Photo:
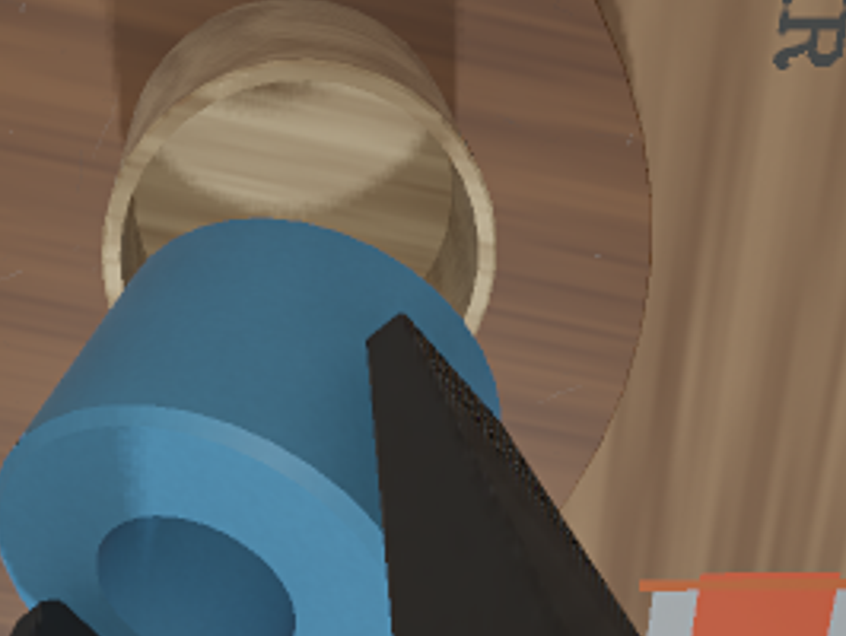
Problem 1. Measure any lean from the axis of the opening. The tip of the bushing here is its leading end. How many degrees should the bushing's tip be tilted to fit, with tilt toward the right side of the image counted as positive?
-22.0°
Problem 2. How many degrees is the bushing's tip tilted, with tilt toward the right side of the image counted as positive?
22.0°
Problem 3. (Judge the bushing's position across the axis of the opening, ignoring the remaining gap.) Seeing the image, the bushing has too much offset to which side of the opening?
The left
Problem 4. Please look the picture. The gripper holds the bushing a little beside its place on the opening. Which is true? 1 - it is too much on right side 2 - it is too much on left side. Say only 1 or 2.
2
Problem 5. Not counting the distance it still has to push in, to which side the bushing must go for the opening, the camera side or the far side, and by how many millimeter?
To the camera side, 3.5 mm.
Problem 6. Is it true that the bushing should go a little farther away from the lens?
No
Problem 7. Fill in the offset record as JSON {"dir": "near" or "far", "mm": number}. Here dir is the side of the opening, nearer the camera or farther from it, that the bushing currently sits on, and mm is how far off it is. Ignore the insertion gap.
{"dir": "far", "mm": 3.5}
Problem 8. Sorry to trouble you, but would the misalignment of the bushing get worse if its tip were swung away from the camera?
No
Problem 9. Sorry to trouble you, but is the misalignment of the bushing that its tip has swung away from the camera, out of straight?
No
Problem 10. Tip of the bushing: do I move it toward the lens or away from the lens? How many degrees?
Away from the lens, 15.4°
